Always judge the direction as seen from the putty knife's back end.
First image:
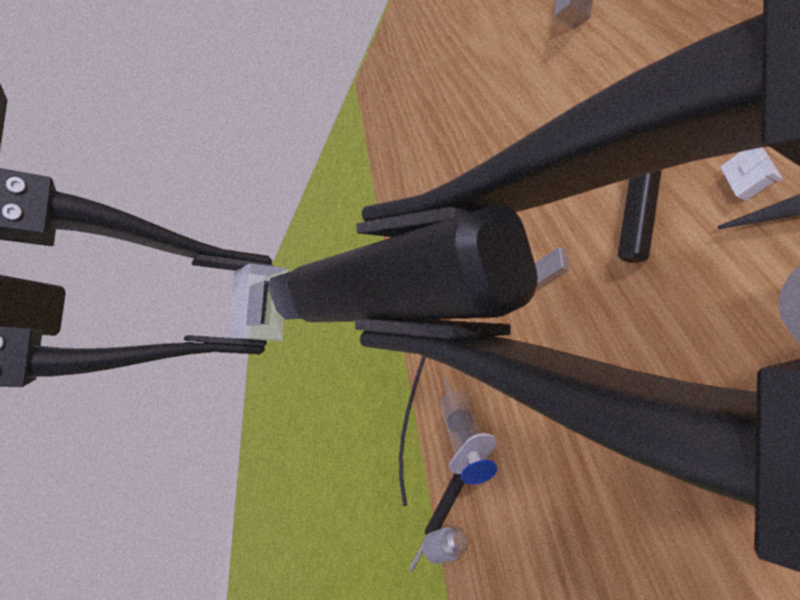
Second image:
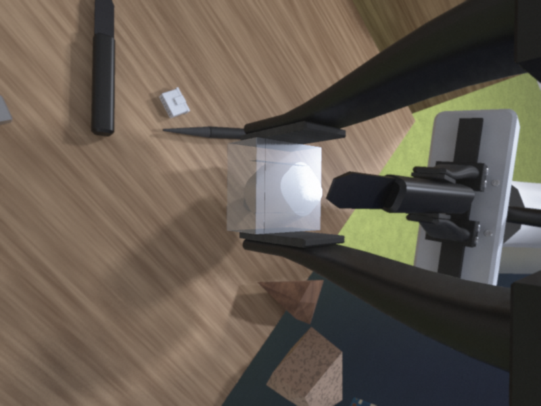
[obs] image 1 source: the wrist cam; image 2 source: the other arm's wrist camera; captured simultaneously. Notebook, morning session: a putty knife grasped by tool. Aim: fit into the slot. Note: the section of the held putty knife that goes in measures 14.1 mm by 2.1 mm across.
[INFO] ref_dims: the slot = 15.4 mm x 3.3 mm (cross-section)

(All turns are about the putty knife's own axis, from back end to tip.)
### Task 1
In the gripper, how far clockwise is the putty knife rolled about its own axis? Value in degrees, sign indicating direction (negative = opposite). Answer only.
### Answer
-20
